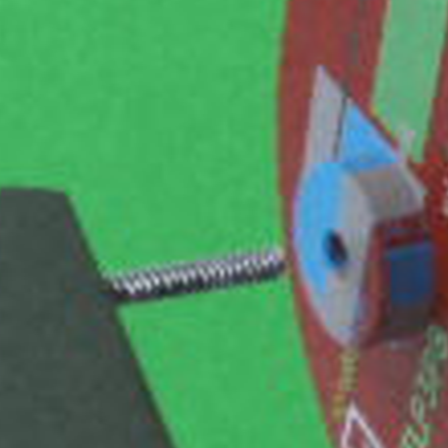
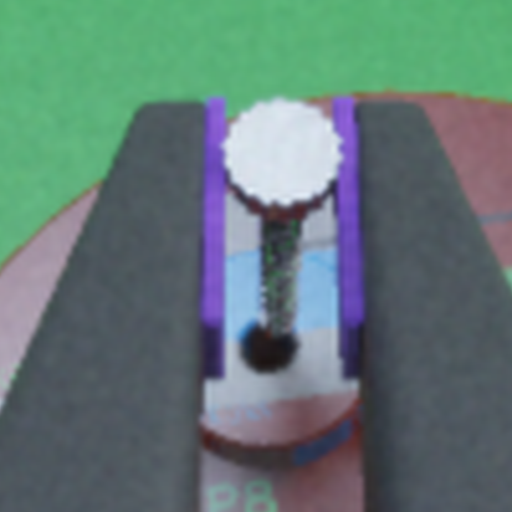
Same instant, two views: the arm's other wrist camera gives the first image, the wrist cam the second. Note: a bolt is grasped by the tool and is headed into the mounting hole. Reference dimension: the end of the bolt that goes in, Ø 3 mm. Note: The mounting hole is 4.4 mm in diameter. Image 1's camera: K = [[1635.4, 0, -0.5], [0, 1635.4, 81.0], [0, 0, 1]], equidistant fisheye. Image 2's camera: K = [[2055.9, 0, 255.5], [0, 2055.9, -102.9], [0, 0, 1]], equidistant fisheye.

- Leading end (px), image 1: (277, 262)
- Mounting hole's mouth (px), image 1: (335, 256)
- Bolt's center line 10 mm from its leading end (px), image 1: (170, 282)
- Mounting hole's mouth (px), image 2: (267, 345)
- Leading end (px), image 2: (278, 318)
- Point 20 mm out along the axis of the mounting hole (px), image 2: (251, 236)
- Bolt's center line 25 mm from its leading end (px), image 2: (282, 169)
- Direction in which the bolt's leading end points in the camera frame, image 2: [0.00, 0.55, 0.83]
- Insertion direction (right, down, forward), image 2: [0.06, 0.56, 0.83]
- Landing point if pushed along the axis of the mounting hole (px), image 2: (282, 348)
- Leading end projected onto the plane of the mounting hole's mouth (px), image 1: (338, 249)

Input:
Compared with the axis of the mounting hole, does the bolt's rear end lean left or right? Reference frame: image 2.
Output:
Right

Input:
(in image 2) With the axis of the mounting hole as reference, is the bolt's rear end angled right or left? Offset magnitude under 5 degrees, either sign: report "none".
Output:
none
